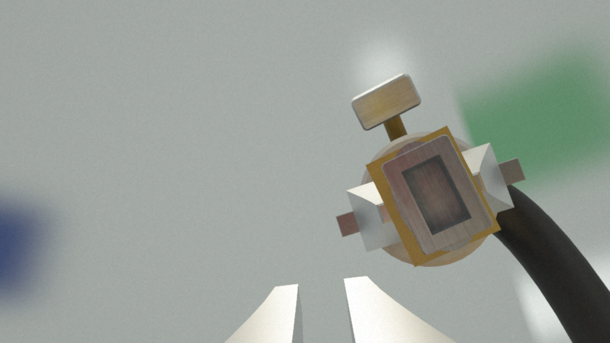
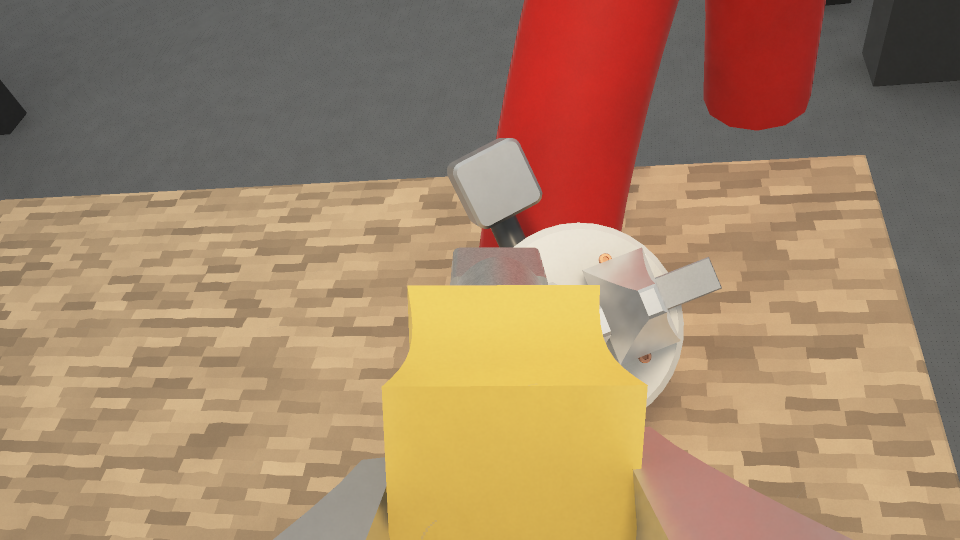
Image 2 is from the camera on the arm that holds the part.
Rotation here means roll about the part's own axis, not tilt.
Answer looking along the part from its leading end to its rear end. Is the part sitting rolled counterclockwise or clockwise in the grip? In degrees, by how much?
Counterclockwise, 7°

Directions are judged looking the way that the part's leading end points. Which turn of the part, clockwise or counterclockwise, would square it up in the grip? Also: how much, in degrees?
Counterclockwise, 7°

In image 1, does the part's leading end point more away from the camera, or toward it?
Toward

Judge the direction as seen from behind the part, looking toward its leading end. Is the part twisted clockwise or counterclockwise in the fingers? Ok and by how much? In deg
Clockwise, 7°
